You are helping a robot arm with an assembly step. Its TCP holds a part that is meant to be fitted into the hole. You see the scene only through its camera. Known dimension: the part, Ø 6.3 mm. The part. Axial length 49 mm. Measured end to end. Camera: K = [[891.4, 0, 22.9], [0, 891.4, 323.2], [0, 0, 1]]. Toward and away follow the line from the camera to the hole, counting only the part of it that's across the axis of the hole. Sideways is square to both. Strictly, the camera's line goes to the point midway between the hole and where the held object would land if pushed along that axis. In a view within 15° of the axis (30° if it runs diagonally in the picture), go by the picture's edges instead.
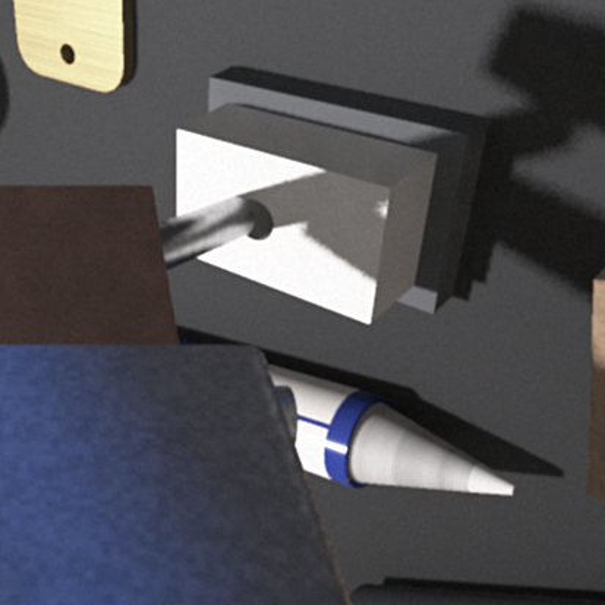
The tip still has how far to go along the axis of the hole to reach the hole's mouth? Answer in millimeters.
2 mm

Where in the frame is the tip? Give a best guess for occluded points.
[235, 217]

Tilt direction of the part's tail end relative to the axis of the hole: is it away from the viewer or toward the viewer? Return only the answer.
toward

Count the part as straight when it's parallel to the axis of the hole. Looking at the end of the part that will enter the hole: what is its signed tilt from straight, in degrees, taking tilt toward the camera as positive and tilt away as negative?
-12.2°

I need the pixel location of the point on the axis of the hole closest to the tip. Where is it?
[247, 225]

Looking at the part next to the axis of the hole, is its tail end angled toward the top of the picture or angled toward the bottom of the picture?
up

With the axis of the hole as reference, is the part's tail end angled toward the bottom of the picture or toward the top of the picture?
up

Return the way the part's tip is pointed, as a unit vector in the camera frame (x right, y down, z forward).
[0.67, -0.28, 0.69]

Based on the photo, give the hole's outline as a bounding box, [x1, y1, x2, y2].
[235, 199, 273, 241]

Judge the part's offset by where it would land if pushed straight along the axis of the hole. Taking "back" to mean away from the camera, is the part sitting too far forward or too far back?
too far back

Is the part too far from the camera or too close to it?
Too far from the camera, by 1 mm.

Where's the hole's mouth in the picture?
[254, 220]

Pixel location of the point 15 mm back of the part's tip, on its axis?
[179, 240]
